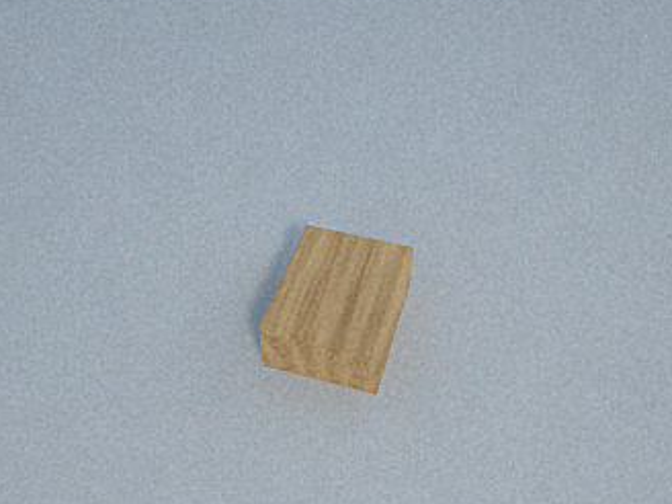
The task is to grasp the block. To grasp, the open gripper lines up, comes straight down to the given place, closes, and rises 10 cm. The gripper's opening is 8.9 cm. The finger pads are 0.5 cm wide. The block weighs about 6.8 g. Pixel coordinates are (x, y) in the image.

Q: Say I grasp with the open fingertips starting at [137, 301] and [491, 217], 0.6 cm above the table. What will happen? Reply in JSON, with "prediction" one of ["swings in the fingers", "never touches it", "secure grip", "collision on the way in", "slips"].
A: {"prediction": "slips"}
